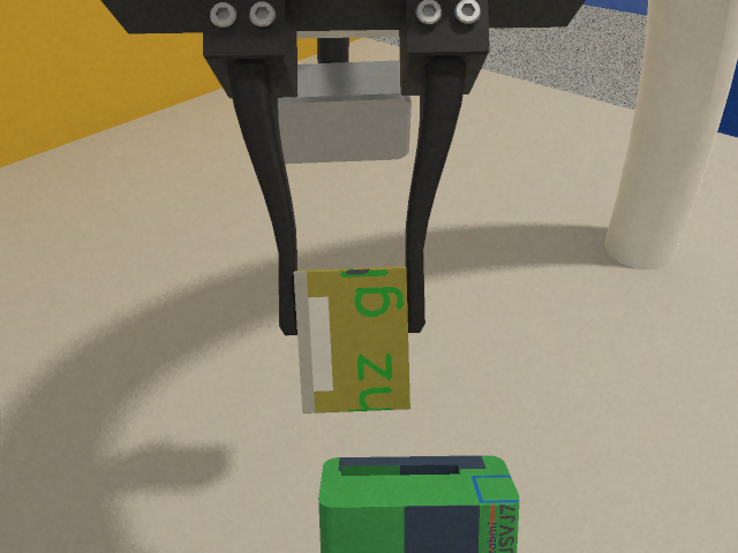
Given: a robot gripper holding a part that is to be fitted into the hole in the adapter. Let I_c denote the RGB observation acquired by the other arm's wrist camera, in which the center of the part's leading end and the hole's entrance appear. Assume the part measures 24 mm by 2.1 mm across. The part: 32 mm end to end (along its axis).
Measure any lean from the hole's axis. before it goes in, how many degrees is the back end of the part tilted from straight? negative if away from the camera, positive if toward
-3°

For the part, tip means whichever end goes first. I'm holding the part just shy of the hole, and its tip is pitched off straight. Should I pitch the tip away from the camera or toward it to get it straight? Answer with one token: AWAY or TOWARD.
AWAY

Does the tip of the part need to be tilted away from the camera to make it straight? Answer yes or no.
yes

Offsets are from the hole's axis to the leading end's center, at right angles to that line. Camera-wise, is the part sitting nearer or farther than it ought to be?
farther

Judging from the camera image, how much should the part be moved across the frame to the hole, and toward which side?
10 mm toward the right

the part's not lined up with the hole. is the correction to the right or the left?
to the right
